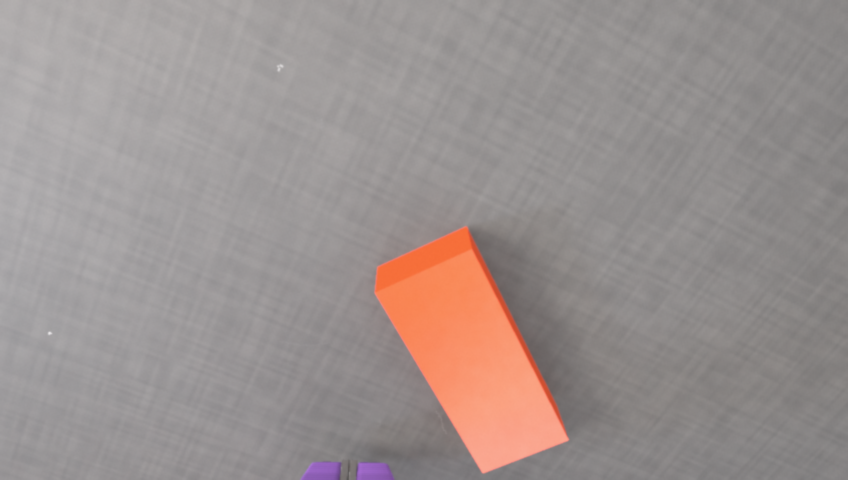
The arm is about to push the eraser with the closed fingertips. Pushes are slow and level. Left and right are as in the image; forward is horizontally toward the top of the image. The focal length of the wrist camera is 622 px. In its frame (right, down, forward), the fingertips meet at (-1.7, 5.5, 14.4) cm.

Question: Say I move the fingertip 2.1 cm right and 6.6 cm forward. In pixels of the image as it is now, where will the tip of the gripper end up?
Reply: (442, 209)

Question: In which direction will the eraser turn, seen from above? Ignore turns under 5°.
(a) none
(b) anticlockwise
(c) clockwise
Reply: c

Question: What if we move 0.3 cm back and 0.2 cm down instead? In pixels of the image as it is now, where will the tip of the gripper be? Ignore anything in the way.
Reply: (351, 477)

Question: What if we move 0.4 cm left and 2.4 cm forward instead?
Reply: (326, 388)
